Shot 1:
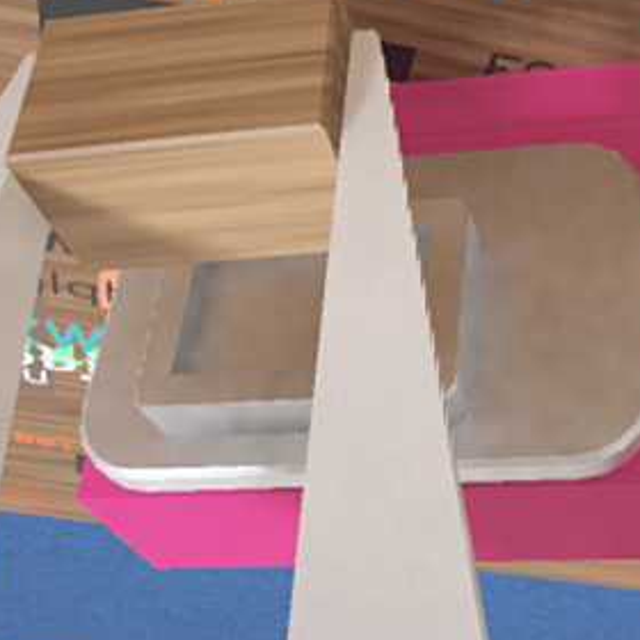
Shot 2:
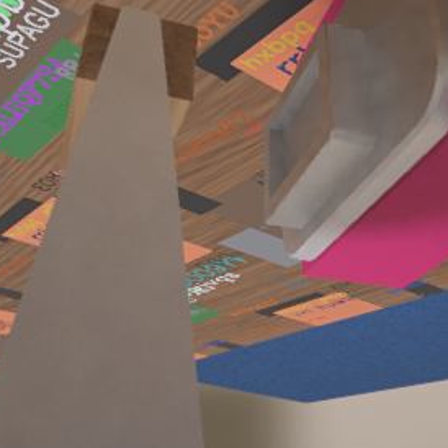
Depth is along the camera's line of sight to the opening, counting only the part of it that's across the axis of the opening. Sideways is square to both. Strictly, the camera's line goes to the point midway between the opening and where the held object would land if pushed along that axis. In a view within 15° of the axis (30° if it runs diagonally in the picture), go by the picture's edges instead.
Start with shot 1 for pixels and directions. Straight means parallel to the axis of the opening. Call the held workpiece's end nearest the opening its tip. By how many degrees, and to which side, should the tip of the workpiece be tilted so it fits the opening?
2° to the right
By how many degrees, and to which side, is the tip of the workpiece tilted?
2° to the left
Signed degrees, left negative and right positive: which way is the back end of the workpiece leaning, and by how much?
+2°
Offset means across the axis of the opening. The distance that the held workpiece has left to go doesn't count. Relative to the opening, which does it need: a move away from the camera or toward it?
away
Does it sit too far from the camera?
No.
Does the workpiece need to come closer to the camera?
No.
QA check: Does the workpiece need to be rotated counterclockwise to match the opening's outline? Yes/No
No
